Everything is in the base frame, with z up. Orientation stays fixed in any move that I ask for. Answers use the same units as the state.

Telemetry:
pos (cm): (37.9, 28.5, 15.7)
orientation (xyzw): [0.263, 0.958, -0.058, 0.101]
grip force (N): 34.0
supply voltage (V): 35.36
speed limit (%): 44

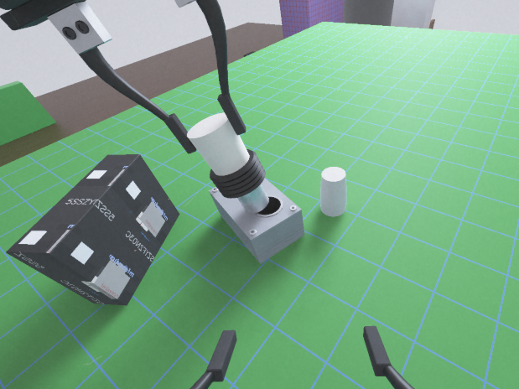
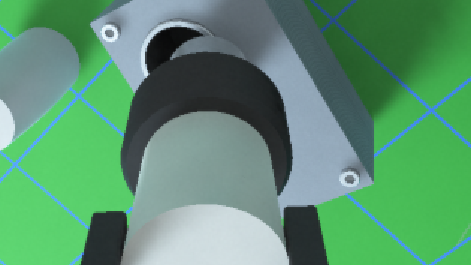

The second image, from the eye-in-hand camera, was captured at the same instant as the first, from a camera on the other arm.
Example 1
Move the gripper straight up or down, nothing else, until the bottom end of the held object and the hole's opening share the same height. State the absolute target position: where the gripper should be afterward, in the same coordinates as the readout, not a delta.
(37.9, 28.5, 15.4)
